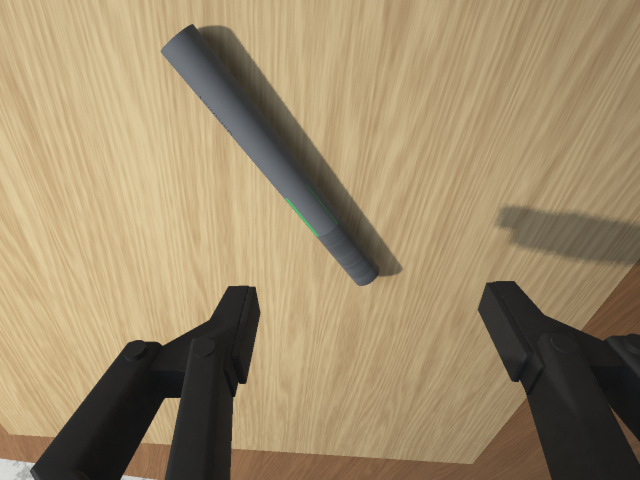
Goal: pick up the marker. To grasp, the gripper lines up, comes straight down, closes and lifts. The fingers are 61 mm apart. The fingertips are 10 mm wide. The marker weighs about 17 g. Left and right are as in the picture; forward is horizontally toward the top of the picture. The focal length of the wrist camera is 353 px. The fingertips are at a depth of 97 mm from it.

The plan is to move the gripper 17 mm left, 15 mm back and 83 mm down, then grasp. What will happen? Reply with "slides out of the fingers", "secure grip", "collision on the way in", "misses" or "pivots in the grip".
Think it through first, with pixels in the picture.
Open fingertips: (254, 200) and (378, 197)
Their height above the table: 5 mm
Way in: clear.
The fingers overlap it by 11 mm from their tips.
Width at the pads: 25 mm
Once gripped, the pads press on it head-on.
Weight: about 17 g
Center of mass: (291, 180), 14 mm horizontally from the middle of where it's gripped
The pads can hold that.
Answer: secure grip

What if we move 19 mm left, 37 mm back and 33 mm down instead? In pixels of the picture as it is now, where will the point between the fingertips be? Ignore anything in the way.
(306, 305)

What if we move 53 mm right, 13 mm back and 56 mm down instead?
(478, 226)

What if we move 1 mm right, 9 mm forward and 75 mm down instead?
(356, 157)

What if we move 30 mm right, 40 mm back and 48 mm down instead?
(416, 285)

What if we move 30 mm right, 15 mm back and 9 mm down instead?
(454, 311)

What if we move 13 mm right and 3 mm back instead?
(412, 306)
